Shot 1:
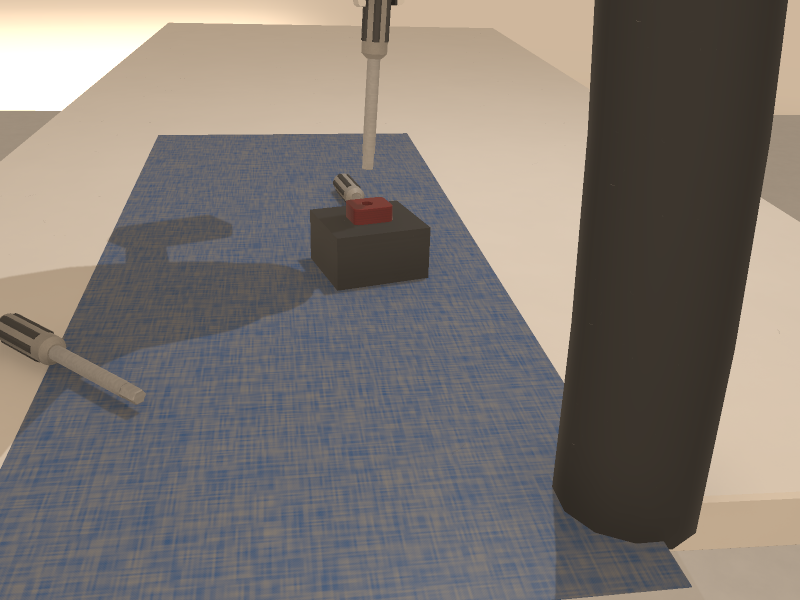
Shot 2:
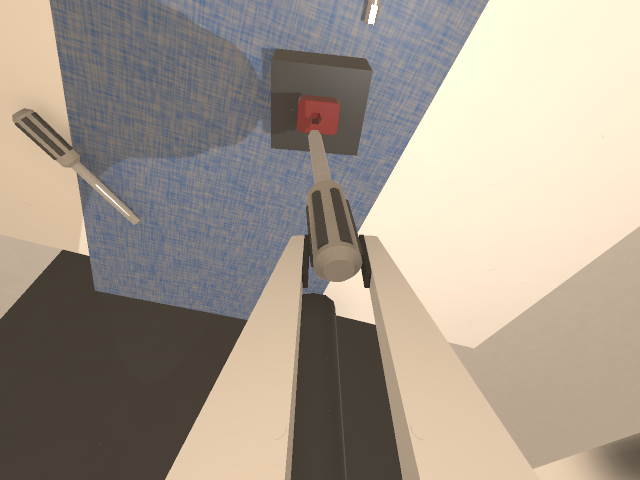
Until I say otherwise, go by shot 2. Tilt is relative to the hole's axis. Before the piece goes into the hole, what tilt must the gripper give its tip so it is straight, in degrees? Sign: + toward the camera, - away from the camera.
+2°
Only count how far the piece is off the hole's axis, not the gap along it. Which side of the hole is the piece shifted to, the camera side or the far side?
The far side, 2 mm.
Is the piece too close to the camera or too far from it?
Too far
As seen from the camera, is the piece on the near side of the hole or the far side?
far
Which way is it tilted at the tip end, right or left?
left
